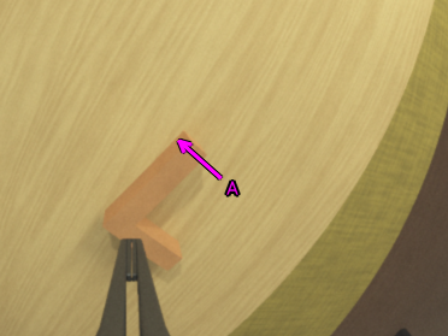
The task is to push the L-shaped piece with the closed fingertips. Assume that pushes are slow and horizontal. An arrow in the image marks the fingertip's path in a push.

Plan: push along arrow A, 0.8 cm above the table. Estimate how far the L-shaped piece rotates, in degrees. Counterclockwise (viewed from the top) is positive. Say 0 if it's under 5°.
19
